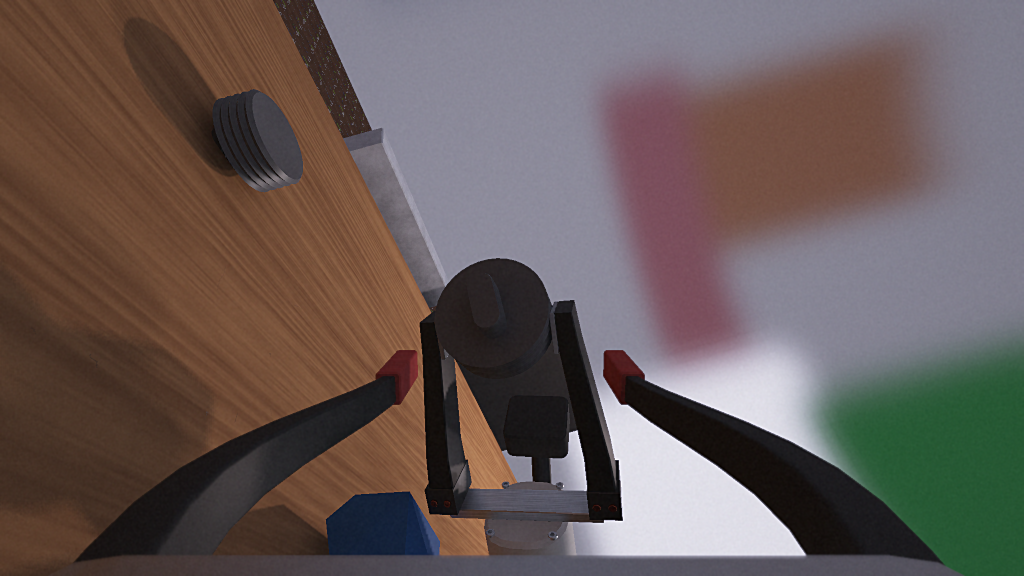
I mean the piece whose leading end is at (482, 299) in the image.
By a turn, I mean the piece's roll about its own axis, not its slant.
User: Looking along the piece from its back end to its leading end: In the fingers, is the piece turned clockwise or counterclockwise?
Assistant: Clockwise
